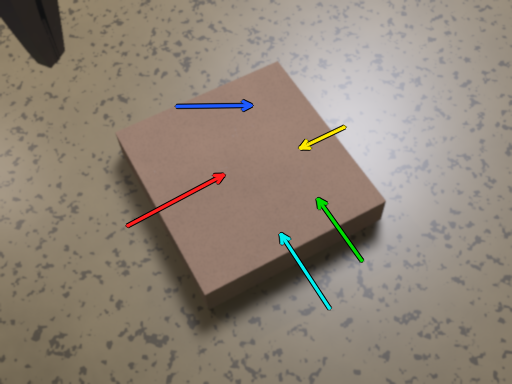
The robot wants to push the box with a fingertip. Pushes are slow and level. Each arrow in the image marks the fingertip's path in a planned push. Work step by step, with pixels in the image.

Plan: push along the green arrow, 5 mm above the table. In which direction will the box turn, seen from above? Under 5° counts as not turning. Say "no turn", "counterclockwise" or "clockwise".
Center of mass: (246, 175)
Path: (361, 260) to (318, 199)
Looking along the push, its line passes 44 mm right of the center of mass.
Pushing on the right turns it counterclockwise.
Answer: counterclockwise
